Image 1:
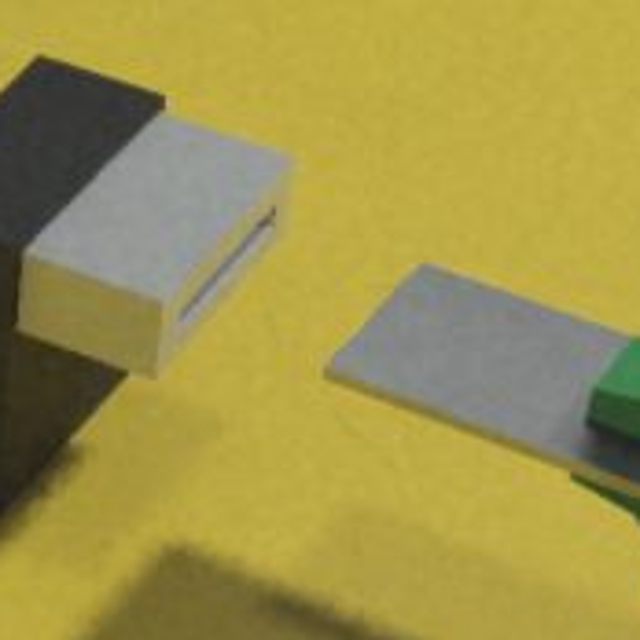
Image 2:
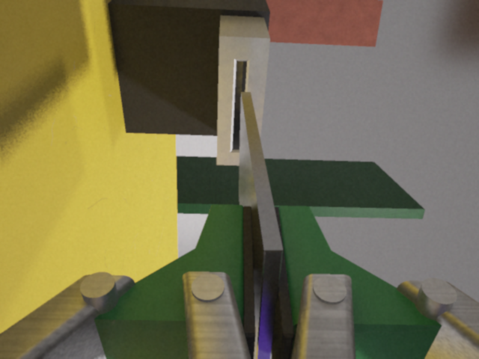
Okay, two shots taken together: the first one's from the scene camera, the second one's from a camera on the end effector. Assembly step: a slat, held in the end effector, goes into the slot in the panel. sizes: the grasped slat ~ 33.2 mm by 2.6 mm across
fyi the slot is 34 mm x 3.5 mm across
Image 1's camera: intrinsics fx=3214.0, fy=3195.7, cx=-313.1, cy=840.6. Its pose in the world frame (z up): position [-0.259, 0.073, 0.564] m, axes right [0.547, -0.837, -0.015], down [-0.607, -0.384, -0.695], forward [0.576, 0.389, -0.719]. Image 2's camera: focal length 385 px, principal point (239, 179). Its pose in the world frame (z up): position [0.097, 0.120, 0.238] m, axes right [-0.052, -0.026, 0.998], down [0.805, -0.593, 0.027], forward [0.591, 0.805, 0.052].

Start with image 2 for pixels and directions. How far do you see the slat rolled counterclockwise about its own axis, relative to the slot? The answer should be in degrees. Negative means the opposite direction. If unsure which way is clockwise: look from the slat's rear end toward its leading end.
2

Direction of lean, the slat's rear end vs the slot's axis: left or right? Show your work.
Leading end at (244, 146)
50 mm back along its center line: (260, 275)
If it were straight, that would be at (253, 285)
The difference has a component of 7.3 px right
At about 5.38 px/mm, that's 7.3 / 5.38 = 1.4 mm
Its rear end leans asin(1.4 / 50) = 2° that way, so its leading end points left
Final answer: right

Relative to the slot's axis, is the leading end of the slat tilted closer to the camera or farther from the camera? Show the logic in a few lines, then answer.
If it were straight, the slat would be seen about 32° from end-on
It's seen about 29° from end-on
Its rear end leans 32 - 29 = 3° closer to the camera, so its leading end points farther from the camera
Final answer: farther

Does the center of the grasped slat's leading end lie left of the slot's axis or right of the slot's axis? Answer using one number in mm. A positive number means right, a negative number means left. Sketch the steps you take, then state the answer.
Leading end at (244, 146), slot at (239, 109)
Gap along the axis ≈ 26.5 mm
Pushed straight in, it lands at (241, 106)
Its miss has a component of 2.5 px right
Scale that way ≈ 2.87 px/mm
Offset = 2.5 / 2.87 = 0.9 mm
Final answer: 0.9
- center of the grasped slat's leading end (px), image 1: (371, 318)
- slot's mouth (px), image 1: (227, 267)
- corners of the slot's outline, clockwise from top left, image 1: (274, 208), (271, 225), (180, 328), (182, 311)
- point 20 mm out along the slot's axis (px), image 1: (338, 305)
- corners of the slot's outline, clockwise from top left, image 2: (236, 61), (247, 61), (241, 151), (232, 150)
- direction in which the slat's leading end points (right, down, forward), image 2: [-0.05, -0.55, 0.83]
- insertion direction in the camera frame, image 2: [-0.03, -0.59, 0.81]
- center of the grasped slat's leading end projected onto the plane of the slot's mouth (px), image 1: (225, 267)

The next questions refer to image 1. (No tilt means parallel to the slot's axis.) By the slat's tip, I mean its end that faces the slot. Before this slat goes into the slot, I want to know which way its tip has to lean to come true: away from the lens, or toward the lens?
Toward the lens
